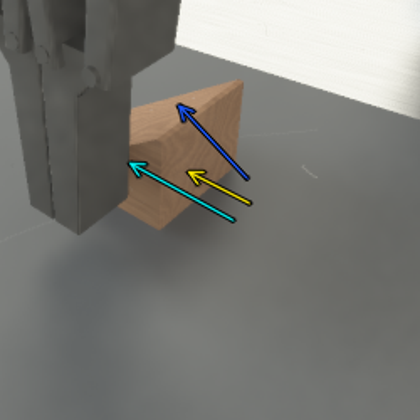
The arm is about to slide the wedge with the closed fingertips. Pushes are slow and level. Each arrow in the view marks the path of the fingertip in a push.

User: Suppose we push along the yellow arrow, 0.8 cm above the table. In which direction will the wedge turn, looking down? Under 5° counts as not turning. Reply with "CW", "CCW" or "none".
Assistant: none
